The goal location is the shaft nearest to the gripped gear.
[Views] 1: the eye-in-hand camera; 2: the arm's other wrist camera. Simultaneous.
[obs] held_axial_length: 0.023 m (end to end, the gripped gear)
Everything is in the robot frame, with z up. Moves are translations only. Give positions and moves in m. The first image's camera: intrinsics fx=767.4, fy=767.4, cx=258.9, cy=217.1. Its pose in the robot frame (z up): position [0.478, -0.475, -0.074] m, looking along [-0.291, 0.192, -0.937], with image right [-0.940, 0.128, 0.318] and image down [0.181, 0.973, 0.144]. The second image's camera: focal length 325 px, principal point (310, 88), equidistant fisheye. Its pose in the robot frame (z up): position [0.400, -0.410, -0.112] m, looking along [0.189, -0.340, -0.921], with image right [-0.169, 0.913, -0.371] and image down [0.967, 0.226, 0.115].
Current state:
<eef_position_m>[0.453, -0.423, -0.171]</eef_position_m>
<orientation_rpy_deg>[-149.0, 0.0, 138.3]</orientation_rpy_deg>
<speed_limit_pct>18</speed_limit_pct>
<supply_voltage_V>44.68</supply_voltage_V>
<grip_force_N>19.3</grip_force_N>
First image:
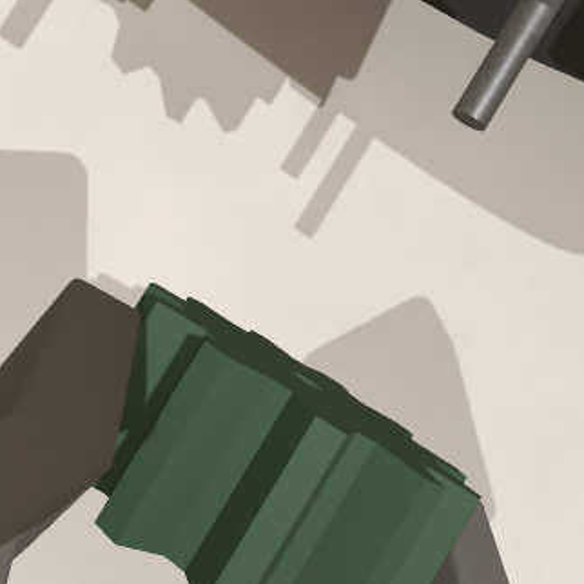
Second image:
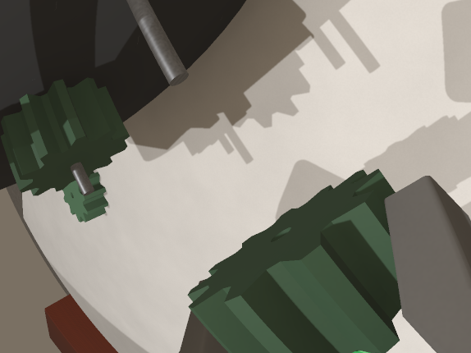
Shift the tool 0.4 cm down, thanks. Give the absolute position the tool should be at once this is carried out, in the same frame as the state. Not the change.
[0.453, -0.423, -0.175]

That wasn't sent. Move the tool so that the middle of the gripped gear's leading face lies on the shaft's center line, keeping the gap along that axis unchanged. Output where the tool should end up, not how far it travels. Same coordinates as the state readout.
[0.453, -0.423, -0.171]
